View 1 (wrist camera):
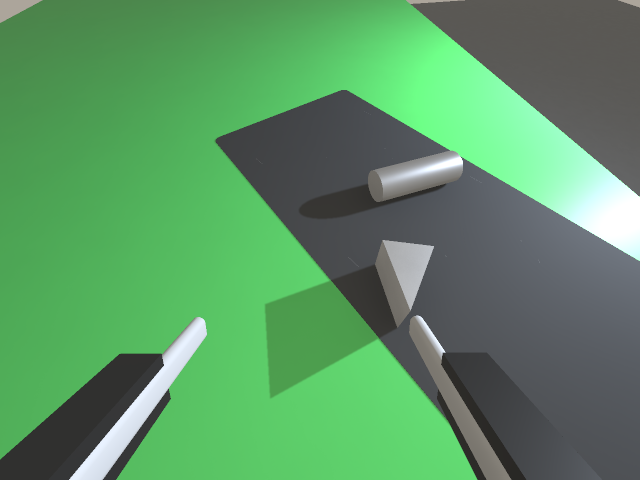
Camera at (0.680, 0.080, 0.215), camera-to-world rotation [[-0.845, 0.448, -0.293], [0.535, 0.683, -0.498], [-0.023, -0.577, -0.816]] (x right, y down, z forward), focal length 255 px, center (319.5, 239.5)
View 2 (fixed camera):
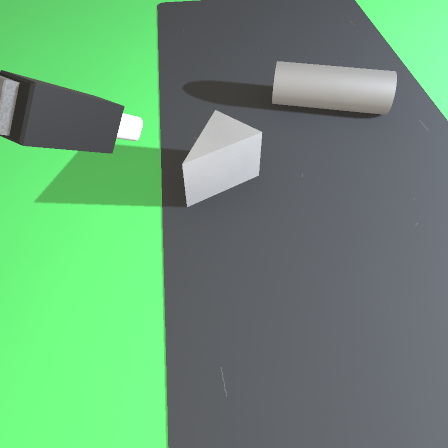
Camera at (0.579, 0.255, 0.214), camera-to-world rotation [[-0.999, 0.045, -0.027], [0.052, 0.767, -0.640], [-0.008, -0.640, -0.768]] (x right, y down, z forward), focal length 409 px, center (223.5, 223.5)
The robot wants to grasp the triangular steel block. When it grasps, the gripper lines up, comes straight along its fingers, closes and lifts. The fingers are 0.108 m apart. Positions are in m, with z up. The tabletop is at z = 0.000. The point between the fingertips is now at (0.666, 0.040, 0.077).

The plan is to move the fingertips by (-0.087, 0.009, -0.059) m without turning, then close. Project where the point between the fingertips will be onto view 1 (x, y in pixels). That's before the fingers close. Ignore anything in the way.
(409, 298)

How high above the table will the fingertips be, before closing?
0.018 m

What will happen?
It's held firmly, and lifts cleanly.
